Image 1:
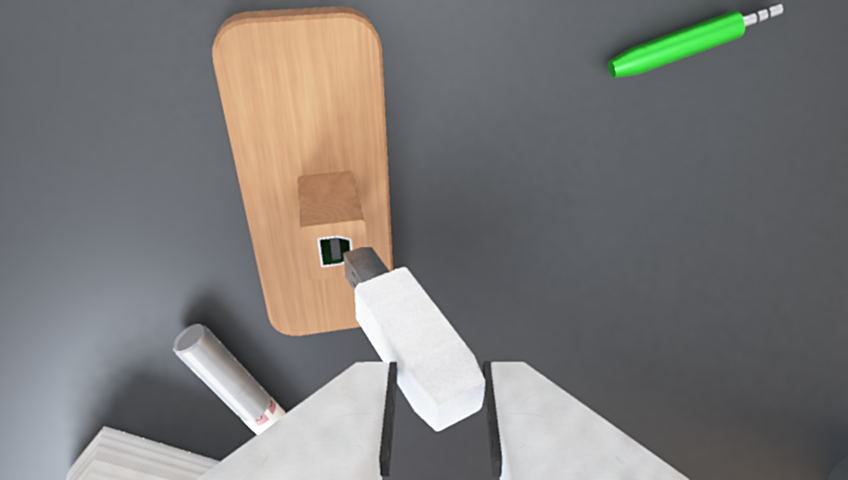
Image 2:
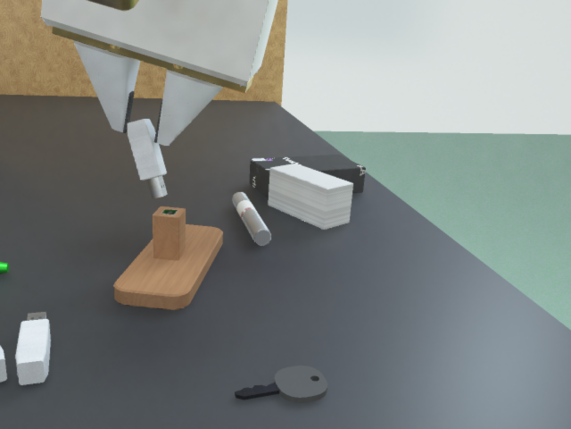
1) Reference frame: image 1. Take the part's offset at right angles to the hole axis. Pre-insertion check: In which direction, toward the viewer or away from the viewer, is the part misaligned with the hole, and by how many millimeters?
Toward the viewer, 3.3 mm
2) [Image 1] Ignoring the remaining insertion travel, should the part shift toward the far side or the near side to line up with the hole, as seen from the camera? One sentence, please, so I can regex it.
It should shift toward the far side.
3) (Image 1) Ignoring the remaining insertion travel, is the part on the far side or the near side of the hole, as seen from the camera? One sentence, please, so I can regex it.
It is on the near side.
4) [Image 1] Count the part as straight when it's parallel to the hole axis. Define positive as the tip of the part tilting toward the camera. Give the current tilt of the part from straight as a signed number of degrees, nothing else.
10
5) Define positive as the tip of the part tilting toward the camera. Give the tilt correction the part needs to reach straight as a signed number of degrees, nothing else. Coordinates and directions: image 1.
-10
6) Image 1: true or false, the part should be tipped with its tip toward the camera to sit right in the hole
false
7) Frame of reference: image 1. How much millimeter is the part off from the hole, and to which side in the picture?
5.0 mm to the right
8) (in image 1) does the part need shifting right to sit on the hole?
no
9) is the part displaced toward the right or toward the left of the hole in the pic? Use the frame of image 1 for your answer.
toward the right
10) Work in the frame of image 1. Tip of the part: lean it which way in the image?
Right
